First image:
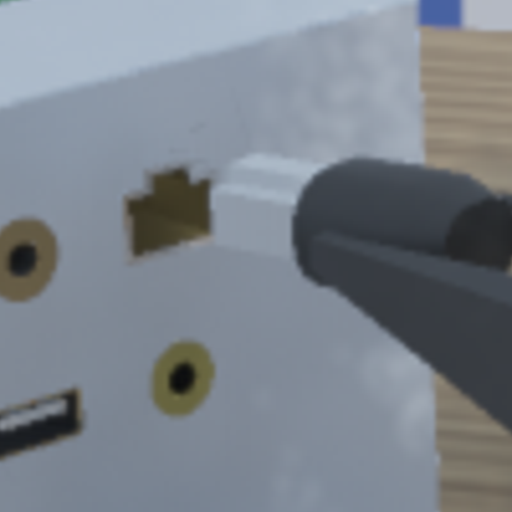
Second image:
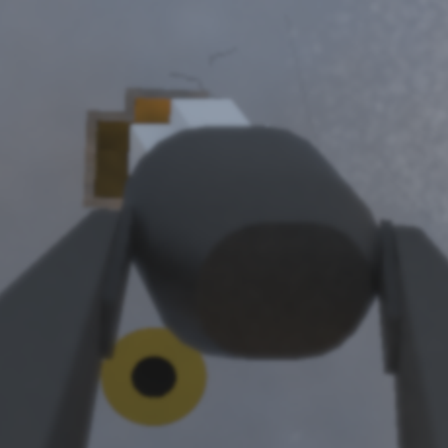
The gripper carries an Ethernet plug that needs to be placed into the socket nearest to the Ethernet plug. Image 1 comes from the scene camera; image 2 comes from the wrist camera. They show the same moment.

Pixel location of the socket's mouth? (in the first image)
[171, 217]
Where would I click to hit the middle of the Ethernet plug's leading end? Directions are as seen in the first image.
[244, 204]
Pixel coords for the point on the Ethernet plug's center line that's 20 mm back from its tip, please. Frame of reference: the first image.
[372, 226]
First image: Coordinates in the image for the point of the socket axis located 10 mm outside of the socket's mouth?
[222, 235]
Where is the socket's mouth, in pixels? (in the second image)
[163, 161]
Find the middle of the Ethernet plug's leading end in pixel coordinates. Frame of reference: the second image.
[197, 162]
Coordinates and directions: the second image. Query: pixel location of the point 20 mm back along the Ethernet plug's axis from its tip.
[241, 228]
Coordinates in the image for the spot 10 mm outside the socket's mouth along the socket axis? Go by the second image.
[163, 195]
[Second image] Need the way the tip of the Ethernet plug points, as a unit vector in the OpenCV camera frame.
[-0.22, -0.23, 0.95]
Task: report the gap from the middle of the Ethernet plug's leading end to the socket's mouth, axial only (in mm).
11.0 mm
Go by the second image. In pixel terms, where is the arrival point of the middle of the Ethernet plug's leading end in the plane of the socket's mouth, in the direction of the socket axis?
[196, 126]
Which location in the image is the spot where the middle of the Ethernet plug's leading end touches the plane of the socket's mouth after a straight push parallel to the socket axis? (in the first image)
[188, 185]
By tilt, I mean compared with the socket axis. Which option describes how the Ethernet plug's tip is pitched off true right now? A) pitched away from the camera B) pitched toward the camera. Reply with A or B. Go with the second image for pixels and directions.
A
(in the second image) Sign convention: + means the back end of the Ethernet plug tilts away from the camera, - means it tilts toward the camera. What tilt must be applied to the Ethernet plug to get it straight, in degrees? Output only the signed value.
+2
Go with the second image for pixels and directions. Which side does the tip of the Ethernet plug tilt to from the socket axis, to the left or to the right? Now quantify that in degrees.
left, 9°
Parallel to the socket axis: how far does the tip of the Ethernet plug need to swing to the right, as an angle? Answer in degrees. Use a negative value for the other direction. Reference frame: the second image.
9
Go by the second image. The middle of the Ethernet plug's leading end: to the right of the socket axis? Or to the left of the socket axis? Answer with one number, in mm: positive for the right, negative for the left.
2.9
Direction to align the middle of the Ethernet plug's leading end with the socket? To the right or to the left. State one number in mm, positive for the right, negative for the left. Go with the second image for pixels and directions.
-2.9
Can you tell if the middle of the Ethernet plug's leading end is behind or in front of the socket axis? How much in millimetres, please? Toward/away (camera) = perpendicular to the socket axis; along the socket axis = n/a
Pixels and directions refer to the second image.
in front, 3.2 mm
